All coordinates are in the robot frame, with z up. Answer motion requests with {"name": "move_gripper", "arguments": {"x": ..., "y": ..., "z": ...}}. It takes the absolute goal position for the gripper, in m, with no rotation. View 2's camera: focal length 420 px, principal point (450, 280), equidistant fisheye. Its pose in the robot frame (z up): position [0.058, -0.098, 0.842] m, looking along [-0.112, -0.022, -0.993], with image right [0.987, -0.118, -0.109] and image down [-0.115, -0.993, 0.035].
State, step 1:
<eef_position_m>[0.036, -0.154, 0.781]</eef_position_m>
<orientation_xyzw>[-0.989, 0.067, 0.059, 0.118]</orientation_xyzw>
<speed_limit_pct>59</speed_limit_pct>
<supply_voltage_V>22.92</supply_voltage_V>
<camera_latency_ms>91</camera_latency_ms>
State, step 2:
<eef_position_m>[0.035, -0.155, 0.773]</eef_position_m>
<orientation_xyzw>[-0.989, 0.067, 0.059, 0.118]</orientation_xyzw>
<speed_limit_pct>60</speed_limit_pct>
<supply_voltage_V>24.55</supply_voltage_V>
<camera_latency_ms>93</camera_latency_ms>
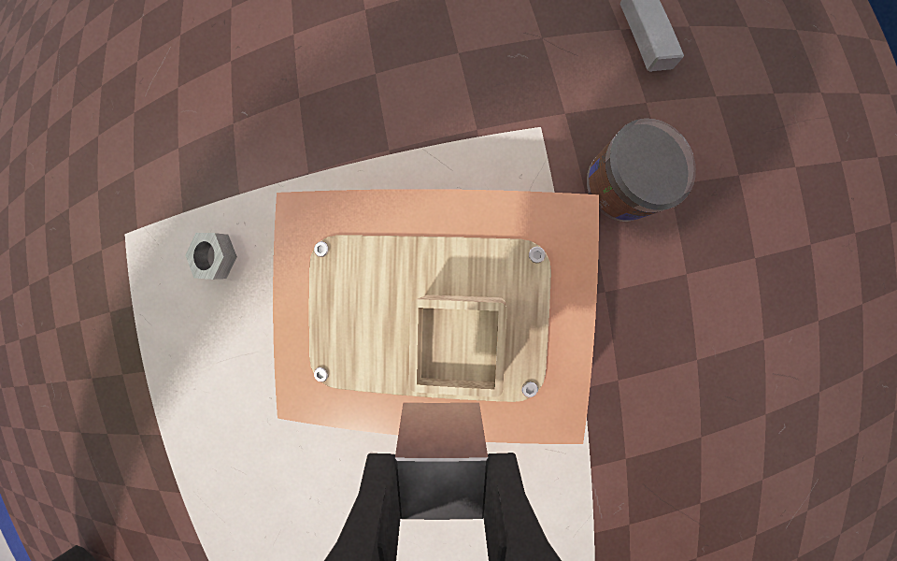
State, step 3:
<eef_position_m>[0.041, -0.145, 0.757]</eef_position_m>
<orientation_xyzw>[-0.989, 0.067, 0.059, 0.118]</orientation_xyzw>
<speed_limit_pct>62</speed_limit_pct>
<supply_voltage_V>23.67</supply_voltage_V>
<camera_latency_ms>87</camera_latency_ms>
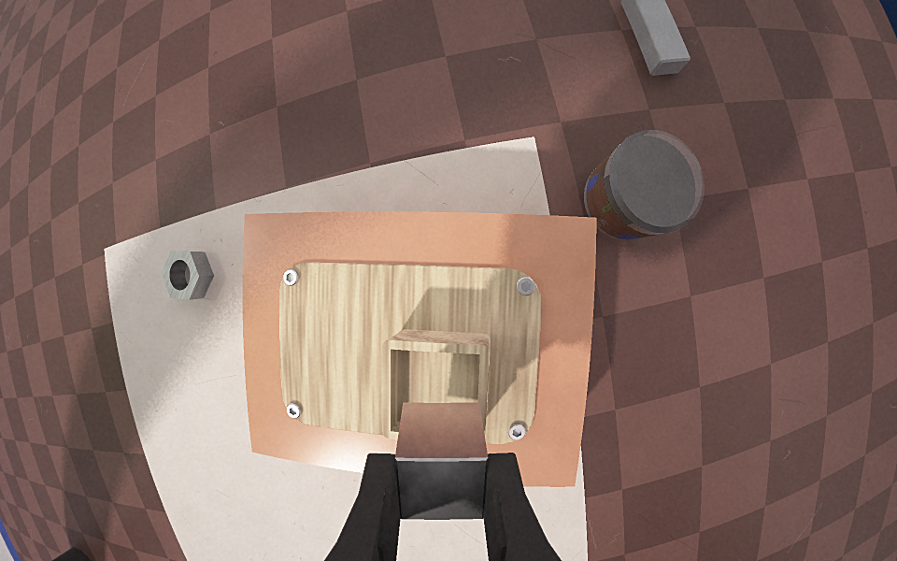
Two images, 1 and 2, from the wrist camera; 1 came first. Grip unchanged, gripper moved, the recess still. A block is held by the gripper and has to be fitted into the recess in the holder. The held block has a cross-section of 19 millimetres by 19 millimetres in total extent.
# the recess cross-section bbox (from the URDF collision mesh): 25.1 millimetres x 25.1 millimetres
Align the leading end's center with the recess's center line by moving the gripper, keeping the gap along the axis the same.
{"name": "move_gripper", "arguments": {"x": 0.038, "y": -0.138, "z": 0.757}}
